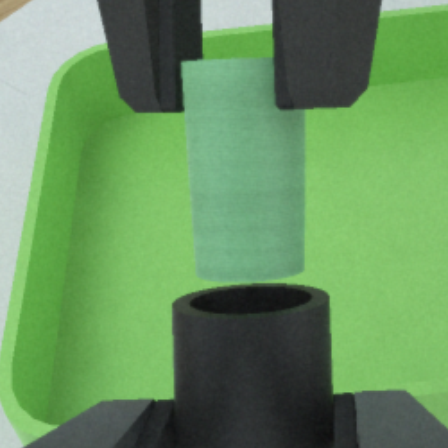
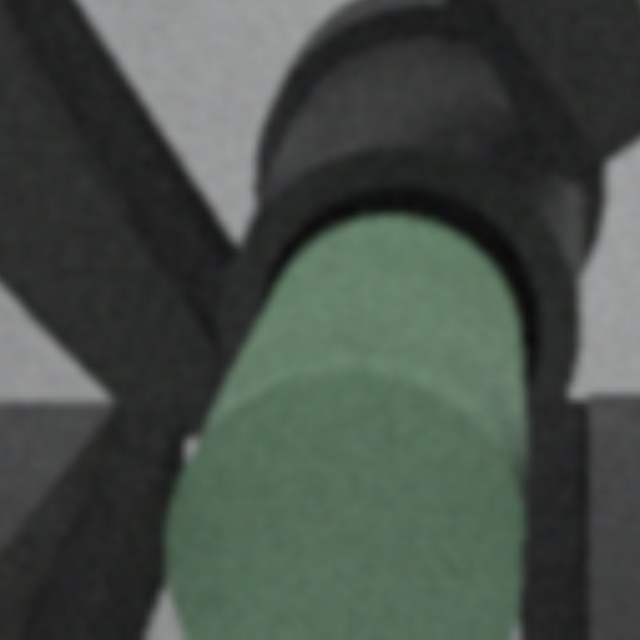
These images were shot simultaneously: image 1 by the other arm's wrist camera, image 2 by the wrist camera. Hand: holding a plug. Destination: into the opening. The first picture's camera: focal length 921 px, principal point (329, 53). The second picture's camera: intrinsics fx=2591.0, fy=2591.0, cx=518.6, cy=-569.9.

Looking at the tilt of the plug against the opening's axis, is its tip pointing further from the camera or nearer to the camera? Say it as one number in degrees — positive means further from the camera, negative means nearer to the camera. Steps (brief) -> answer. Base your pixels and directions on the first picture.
If it were straight, the plug would be seen about 79° from end-on
It's seen about 79° from end-on
Its tail end leans 79 - 79 = 0°
Final answer: 0
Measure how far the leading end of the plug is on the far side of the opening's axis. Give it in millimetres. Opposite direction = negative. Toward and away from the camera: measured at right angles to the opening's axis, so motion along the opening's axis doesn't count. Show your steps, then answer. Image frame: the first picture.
The first picture: tip at (250, 271), opening at (251, 299)
The second picture: tip at (391, 345), opening at (400, 327)
Let g be the gap along the axis, d the offset away from the first picture's camera, and s the offset to the right in the first picture
s ≈ 0.0 mm
In the first picture it looks 2.9 mm out along the axis: 0.98 g + 0.21 d = 2.9
In the second picture it looks -0.2 mm across the axis (right is positive): 0.77 d - 0.63 s = -0.2
Solving: g = 3.0 mm, d = -0.3 mm
Final answer: -0.3
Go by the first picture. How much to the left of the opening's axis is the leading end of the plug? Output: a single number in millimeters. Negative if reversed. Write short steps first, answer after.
Tip at (250, 271), opening at (251, 299)
Gap along the axis ≈ 3.0 mm
Pushed straight in, it lands at (251, 299)
Its miss has a component of 0.2 px to the right
Scale that way ≈ 9.55 px/mm
Offset = 0.2 / 9.55 = 0.0 mm
Final answer: 0.0
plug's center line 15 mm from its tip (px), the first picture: (246, 128)
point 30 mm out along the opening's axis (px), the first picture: (242, 15)
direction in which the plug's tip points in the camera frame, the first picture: [0.04, 1.00, -0.04]
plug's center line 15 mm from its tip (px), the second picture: (363, 476)
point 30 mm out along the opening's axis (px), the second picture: (340, 619)
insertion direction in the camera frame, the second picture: [0.02, 0.02, 1.00]
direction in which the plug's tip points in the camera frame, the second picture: [0.02, 0.02, 1.00]
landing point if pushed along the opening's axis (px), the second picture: (396, 323)
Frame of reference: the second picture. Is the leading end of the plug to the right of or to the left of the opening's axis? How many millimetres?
0.2 mm left
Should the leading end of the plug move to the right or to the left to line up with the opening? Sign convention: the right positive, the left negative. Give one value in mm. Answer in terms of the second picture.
0.2
